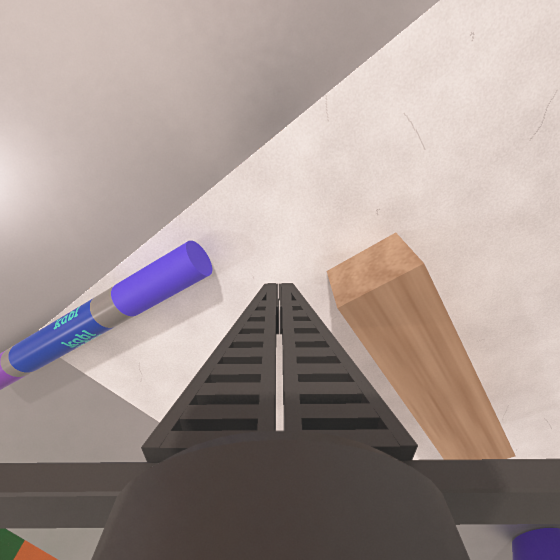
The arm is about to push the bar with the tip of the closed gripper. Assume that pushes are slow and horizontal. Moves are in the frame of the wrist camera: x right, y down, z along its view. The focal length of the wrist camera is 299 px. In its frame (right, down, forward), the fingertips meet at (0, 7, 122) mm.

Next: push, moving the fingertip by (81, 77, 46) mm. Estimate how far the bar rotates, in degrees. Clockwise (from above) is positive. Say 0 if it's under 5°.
0

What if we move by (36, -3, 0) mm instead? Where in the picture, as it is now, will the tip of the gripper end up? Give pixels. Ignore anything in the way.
(366, 288)
